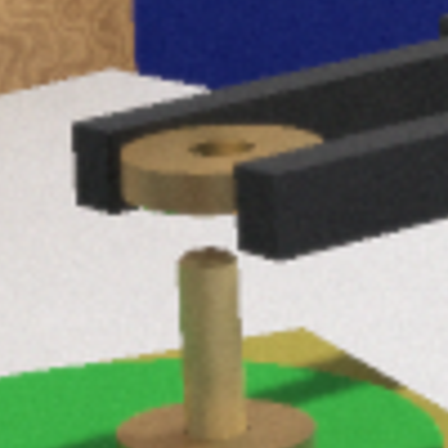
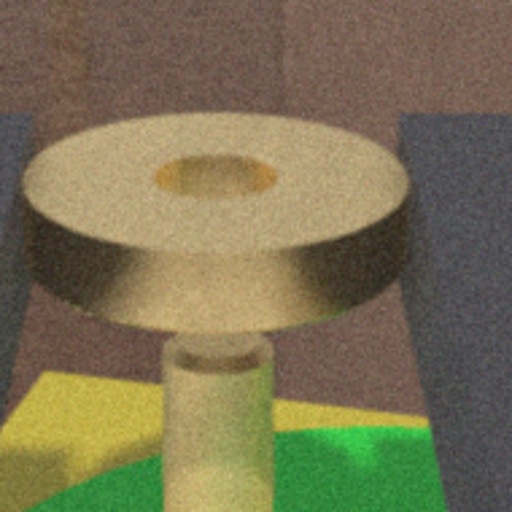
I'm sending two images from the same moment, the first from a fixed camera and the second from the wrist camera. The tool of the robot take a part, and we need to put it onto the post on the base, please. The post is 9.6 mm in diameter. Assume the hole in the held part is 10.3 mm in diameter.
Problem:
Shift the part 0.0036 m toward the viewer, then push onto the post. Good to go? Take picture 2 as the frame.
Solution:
No. That move goes the wrong way. Move the part 0.0036 m away from the viewer. Then slide it straight on.
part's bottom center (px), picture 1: (223, 190)
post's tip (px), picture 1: (207, 253)
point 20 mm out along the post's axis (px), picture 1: (200, 128)
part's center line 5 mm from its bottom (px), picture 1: (221, 159)
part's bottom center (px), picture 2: (215, 252)
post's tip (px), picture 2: (218, 338)
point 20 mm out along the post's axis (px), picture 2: (218, 118)
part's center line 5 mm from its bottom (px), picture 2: (215, 196)
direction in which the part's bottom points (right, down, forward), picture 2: [0.00, 0.96, 0.28]
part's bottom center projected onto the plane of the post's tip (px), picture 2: (215, 357)
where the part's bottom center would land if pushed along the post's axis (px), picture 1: (226, 249)
